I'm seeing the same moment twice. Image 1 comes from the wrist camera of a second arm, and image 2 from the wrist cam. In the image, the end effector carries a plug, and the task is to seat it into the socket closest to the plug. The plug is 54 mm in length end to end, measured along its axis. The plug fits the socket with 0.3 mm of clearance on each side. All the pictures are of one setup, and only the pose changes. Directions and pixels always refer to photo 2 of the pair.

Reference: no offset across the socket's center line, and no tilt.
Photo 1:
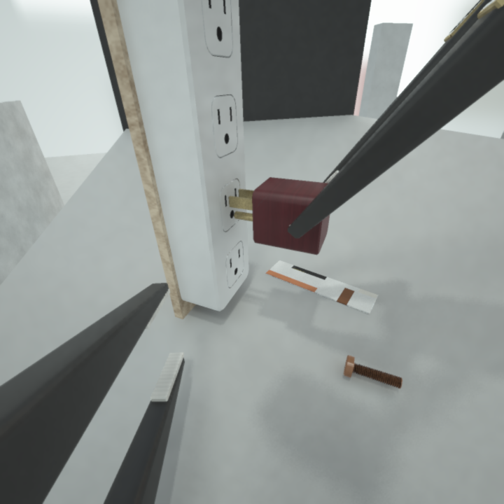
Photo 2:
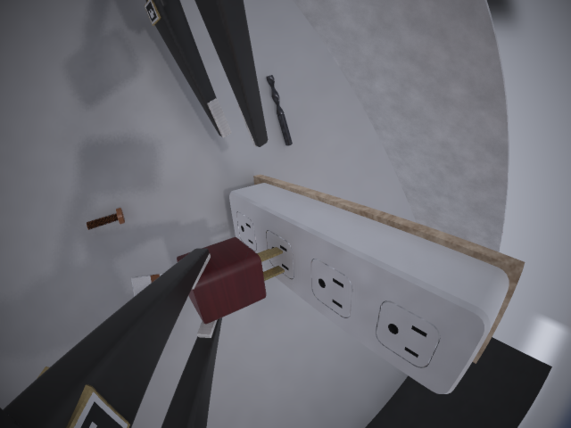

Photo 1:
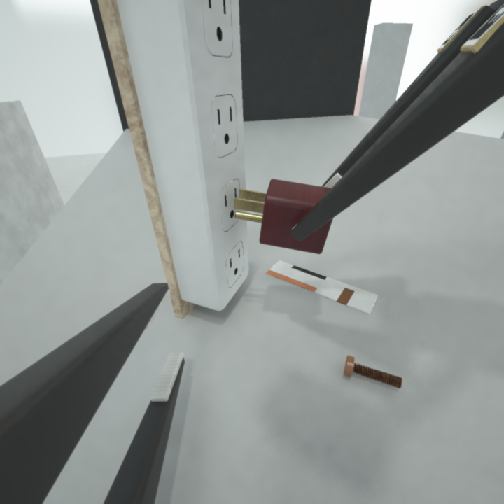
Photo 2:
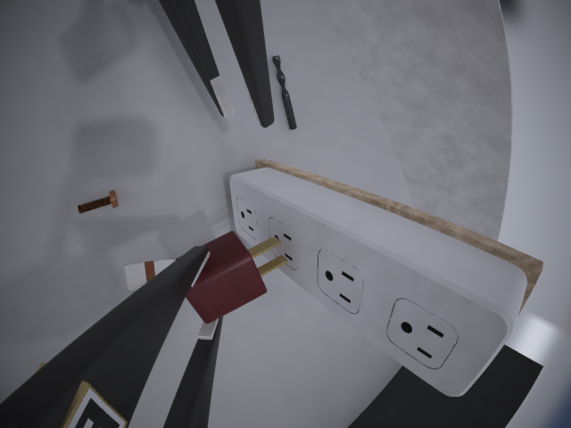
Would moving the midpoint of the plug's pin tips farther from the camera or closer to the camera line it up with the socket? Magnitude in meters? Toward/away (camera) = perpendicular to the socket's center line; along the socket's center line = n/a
0.000 m
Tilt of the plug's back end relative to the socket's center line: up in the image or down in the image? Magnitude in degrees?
down, 6.6°
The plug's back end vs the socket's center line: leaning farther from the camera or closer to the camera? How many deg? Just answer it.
farther, 14.4°
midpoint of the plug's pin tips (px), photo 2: x=277, y=245
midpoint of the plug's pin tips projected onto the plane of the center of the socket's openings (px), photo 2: x=282, y=243
